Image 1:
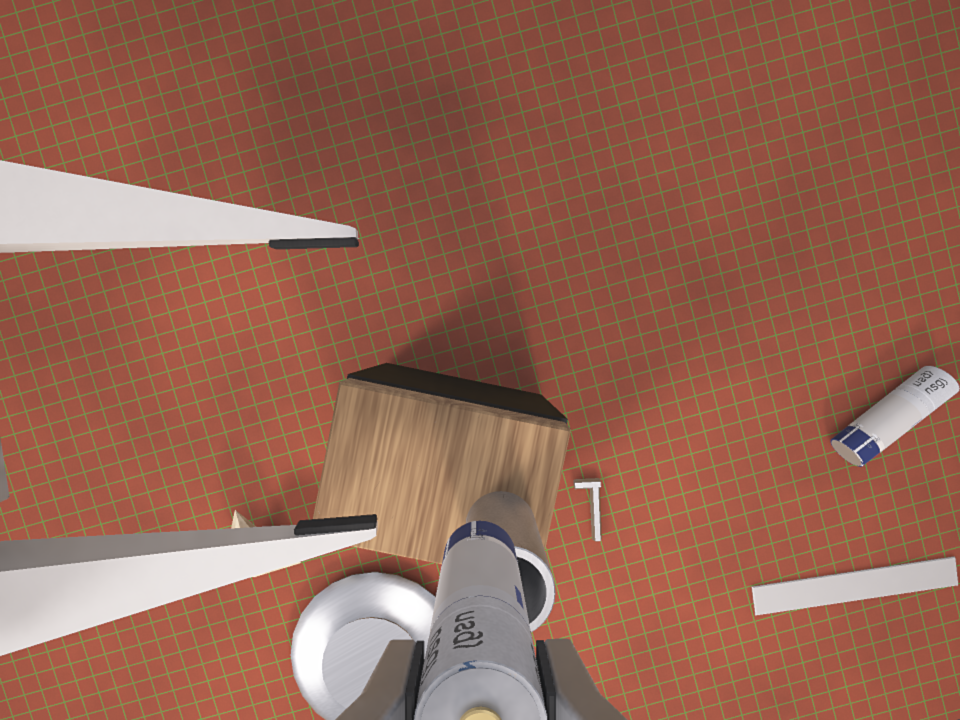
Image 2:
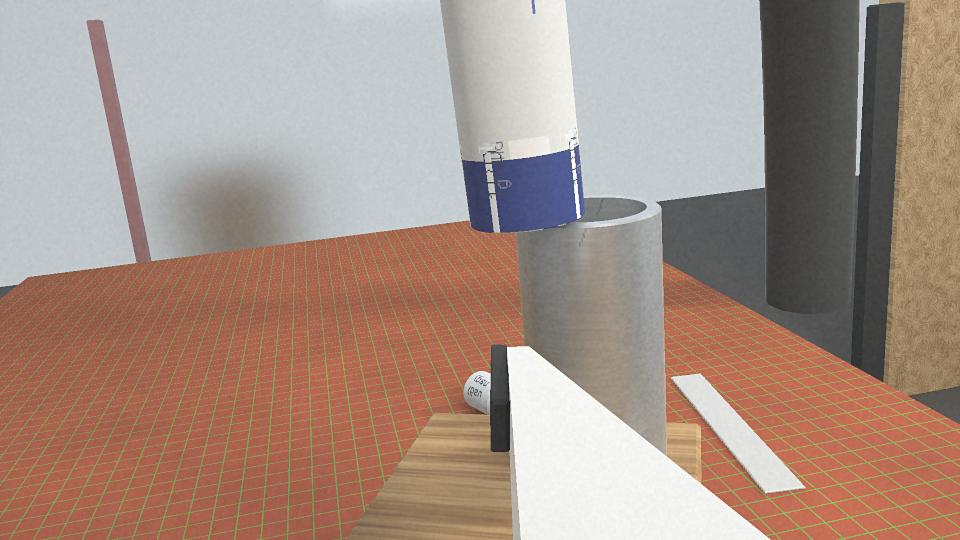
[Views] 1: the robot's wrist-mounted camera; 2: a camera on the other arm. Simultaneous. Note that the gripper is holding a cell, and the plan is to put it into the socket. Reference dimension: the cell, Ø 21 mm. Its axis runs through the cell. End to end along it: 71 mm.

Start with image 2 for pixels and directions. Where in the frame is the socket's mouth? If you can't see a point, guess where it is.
(586, 209)
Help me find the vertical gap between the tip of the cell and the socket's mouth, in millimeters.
0.6 mm
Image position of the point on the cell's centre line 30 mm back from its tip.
(508, 50)
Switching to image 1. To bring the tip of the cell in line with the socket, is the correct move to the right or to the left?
right
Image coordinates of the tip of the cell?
(479, 556)
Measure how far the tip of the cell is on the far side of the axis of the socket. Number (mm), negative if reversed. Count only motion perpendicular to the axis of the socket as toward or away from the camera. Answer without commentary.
-11.8
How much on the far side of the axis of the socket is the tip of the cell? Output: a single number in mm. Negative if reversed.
-11.8
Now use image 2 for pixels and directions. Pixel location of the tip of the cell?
(527, 219)
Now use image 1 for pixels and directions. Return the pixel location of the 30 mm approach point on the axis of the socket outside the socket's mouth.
(515, 656)
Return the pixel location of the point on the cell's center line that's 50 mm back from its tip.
(480, 654)
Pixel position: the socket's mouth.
(508, 593)
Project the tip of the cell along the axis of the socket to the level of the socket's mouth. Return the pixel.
(479, 555)
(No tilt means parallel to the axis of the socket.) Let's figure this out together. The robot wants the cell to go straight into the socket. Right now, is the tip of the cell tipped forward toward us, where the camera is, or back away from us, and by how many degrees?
Back away from us, 2.5 degrees.
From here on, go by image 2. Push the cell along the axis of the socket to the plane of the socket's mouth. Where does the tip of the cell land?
(527, 222)
